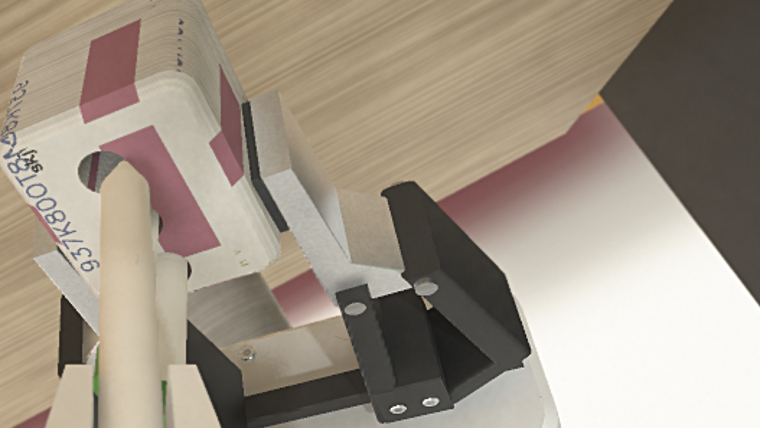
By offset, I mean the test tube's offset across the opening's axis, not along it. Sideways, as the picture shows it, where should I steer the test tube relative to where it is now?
Further left
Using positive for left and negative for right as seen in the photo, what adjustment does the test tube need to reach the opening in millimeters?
+3 mm
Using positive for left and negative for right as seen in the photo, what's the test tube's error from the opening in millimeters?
-3 mm
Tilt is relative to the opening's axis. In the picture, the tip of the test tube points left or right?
left
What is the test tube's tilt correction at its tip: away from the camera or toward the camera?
The tip needs 3° toward the camera.
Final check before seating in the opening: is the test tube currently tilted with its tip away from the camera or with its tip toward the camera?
It is tilted with its tip 3° away from the camera.
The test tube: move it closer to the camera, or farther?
Farther
